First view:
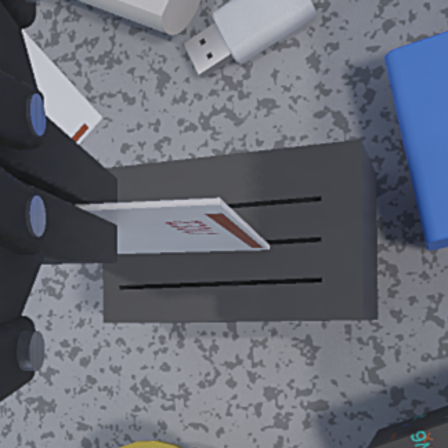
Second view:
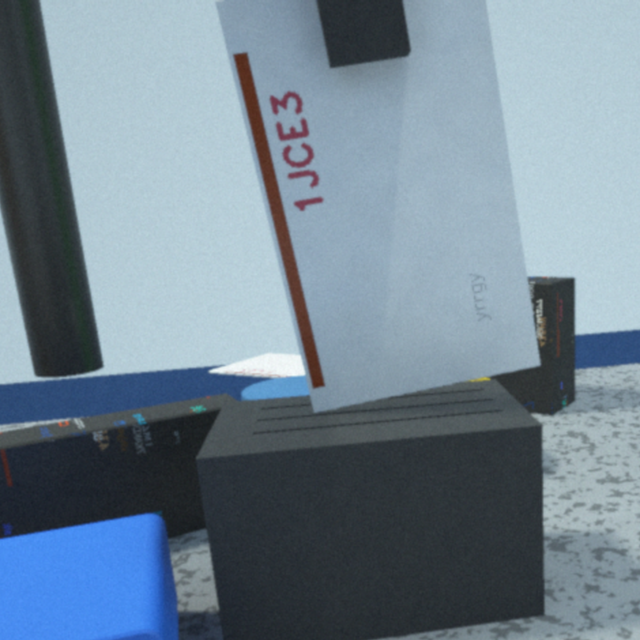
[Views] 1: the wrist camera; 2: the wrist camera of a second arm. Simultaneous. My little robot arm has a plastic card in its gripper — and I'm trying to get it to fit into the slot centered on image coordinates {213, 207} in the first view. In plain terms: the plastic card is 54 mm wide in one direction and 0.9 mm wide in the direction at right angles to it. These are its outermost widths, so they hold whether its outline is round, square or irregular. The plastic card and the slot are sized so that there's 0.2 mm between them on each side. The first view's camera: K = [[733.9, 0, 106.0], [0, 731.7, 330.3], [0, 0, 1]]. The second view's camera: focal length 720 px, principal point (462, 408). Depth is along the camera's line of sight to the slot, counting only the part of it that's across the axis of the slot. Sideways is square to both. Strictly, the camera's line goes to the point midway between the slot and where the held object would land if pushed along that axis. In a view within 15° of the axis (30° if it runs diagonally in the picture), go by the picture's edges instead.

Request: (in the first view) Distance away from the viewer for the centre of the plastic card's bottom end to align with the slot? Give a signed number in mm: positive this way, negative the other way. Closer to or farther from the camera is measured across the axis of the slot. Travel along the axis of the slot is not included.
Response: -6.9
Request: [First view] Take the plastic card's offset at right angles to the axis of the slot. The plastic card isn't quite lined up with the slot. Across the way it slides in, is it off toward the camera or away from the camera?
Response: away
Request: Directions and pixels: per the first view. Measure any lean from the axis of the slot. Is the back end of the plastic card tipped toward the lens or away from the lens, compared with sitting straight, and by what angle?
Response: Toward the lens, 7°
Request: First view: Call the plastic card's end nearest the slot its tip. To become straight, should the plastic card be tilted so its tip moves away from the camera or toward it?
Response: It should be tilted so its tip moves toward the camera.
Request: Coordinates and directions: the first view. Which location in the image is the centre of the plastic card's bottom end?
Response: (165, 250)
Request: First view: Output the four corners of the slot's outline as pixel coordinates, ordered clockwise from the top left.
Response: (121, 212), (316, 196), (317, 201), (121, 217)
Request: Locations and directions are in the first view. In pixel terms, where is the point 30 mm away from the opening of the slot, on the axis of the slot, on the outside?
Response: (175, 188)
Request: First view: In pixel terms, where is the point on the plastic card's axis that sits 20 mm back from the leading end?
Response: (146, 244)
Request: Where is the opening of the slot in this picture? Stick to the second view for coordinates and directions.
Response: (381, 421)
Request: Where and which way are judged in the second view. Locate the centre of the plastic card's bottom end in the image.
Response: (429, 388)
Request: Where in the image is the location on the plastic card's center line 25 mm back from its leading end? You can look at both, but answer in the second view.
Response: (408, 282)
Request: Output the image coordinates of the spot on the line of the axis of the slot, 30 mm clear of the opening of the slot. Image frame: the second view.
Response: (371, 282)
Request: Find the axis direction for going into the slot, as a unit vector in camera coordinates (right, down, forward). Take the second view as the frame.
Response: [0.04, 0.96, 0.27]
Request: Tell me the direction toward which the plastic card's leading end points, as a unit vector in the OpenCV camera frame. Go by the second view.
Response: [0.17, 0.95, 0.27]
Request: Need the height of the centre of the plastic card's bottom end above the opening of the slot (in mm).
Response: 3.6
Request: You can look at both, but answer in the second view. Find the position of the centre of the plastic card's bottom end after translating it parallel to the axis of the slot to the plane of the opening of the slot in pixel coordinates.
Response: (430, 403)
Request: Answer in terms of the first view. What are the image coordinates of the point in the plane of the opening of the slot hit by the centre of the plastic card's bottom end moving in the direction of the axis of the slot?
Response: (170, 252)
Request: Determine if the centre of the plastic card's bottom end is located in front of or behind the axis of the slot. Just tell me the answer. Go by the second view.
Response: Behind
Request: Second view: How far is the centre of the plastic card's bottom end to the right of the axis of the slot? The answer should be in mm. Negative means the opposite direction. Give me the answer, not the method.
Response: 11.1
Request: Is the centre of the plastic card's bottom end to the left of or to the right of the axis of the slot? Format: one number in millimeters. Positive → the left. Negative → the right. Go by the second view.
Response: -11.1
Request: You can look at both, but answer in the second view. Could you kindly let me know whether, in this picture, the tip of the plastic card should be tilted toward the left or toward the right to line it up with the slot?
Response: The tip should be tilted toward the left.
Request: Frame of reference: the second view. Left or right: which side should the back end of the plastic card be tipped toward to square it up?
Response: Right
